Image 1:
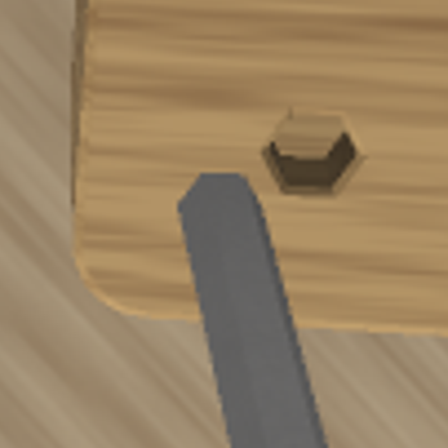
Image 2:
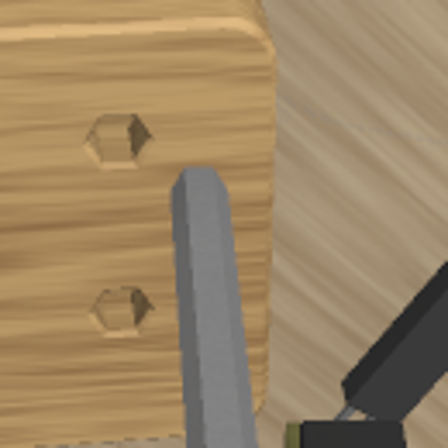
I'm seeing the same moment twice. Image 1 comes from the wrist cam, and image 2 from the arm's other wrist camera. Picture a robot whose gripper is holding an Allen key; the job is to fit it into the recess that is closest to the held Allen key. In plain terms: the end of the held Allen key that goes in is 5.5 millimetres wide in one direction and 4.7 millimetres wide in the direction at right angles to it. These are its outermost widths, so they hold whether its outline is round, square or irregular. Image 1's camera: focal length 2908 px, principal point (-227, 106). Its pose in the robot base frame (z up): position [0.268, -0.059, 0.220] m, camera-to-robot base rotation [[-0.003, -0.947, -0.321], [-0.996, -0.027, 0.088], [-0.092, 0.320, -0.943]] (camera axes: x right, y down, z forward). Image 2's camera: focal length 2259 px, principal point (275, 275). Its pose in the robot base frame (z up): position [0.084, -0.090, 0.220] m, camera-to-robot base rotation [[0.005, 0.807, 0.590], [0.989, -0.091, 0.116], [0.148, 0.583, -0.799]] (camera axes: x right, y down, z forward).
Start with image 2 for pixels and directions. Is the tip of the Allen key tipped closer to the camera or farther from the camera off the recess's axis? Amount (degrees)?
farther, 9 deg
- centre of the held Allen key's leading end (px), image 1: (218, 203)
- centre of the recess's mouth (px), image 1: (313, 153)
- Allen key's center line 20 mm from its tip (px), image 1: (261, 373)
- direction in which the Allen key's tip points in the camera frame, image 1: [0.01, -0.46, 0.89]
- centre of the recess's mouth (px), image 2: (118, 142)
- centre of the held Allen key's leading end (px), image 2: (198, 188)
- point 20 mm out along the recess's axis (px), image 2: (138, 261)
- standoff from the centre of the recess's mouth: 0.0095 m
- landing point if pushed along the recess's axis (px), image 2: (187, 134)
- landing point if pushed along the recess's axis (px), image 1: (211, 153)
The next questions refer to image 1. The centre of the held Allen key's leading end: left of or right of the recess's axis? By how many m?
left, 0.0066 m
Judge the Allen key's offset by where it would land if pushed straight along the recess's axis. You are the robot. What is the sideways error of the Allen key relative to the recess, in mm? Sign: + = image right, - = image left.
-6.6 mm
